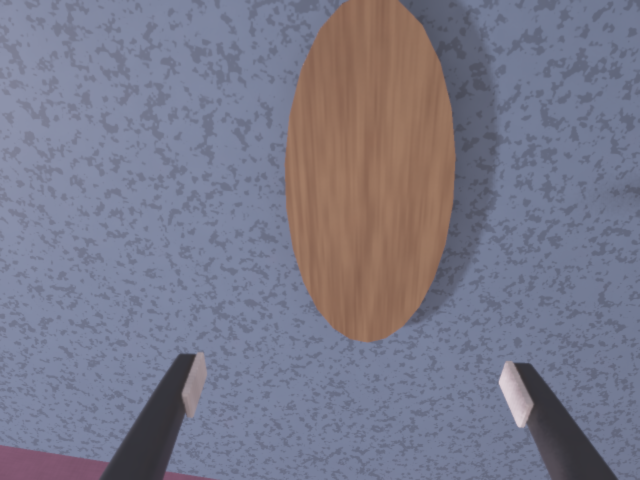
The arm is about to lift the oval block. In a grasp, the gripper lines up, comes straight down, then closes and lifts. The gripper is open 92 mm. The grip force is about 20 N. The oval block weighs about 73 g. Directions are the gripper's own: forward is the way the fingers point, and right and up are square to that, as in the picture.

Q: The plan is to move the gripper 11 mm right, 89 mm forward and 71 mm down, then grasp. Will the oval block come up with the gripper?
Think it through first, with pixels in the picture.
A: Open fingertips: [277, 335] and [437, 340]
Their height above the table: 6 mm
Way in: clear.
The fingers overlap it by 6 mm from their tips.
They only catch its edge, so the first finger pushes it aside.
Answer: No

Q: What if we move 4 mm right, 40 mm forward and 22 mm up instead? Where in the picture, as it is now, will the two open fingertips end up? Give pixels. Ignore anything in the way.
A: [237, 239] and [488, 245]

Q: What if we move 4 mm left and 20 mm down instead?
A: [202, 405] and [477, 413]
